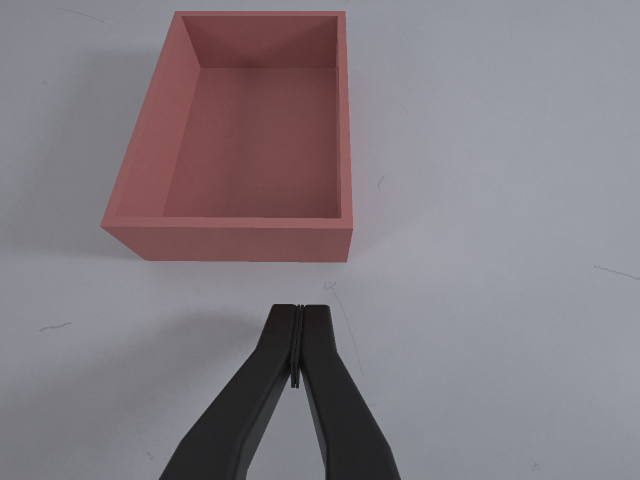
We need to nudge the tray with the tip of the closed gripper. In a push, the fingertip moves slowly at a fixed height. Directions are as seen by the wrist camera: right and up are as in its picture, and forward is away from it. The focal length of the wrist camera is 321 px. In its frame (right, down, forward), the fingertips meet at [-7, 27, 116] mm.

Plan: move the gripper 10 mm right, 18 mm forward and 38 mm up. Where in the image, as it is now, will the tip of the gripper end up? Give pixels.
[328, 214]

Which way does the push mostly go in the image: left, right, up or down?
up

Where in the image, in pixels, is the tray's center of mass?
[255, 133]

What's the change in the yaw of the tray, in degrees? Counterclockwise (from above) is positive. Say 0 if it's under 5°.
8
